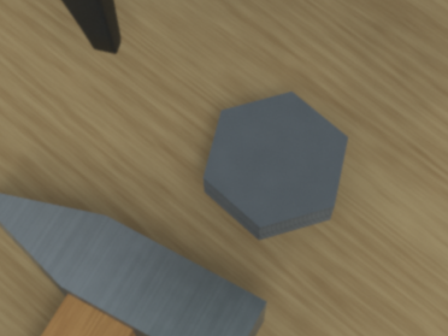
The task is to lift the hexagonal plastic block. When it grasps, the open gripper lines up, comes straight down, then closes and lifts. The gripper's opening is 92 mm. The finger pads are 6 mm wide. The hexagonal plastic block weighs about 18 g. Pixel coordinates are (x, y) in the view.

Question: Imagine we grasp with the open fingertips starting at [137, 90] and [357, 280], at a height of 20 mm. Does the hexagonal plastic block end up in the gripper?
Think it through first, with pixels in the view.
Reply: Way in: clear.
Between the pads: nothing. They close 7 mm short of it.
Answer: No
